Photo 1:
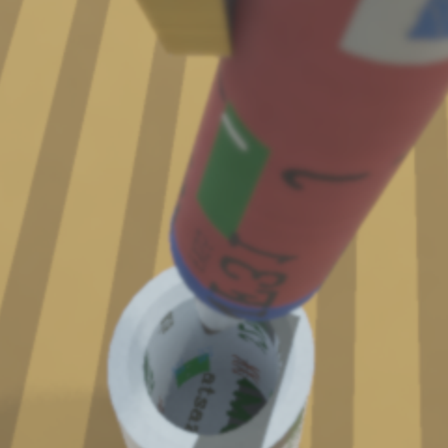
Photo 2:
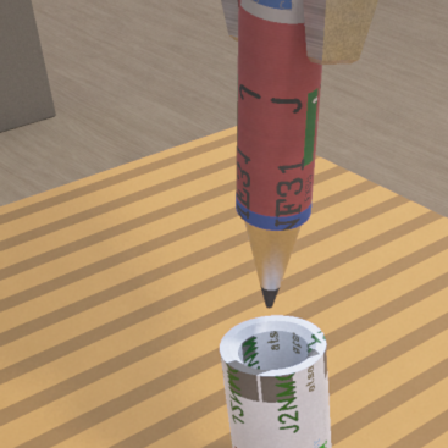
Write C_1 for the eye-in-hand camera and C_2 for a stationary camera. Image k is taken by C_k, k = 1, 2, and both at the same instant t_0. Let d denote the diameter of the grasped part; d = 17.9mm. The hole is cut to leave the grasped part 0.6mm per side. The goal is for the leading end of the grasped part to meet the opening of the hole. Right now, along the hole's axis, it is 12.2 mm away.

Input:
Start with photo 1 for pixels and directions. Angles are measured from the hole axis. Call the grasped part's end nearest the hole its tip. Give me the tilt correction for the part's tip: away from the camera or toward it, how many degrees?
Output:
Toward the camera, 2°

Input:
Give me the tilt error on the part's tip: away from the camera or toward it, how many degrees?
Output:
Away from the camera, 2°
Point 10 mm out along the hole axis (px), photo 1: (210, 332)
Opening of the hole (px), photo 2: (273, 344)
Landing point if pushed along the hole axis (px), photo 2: (272, 344)
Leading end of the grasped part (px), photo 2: (269, 306)
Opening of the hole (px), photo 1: (212, 356)
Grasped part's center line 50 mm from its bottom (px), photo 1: (292, 152)
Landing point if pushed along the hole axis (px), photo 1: (211, 357)

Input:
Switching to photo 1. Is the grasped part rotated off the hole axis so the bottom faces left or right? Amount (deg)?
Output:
Left, 10°

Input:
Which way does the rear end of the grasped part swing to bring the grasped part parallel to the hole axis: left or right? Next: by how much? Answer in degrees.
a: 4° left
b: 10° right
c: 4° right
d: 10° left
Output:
d
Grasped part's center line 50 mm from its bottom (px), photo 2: (276, 136)
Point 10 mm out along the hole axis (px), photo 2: (270, 313)
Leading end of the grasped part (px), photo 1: (210, 328)
